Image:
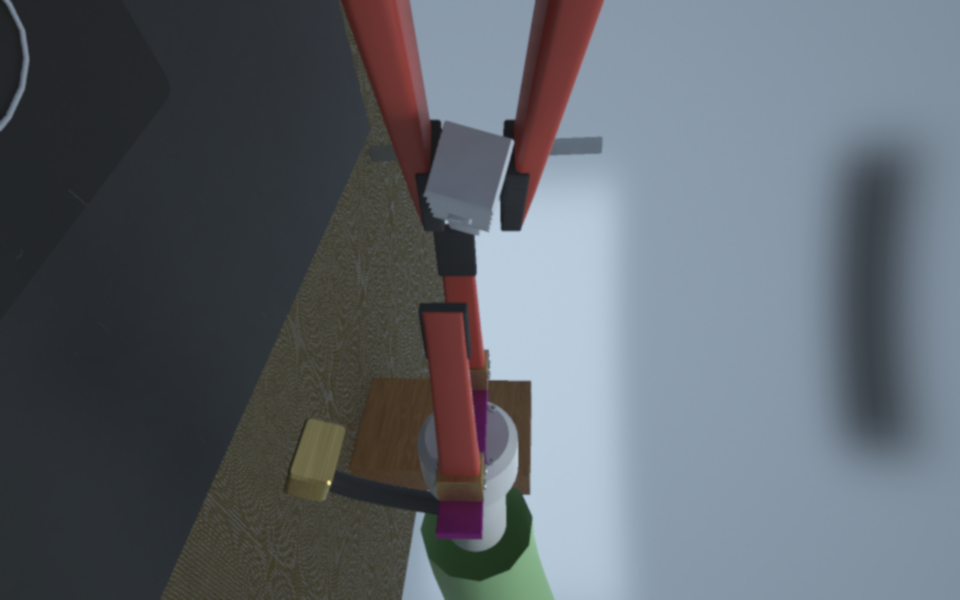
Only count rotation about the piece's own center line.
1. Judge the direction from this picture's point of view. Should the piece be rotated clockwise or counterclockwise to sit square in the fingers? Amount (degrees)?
counterclockwise, 16°
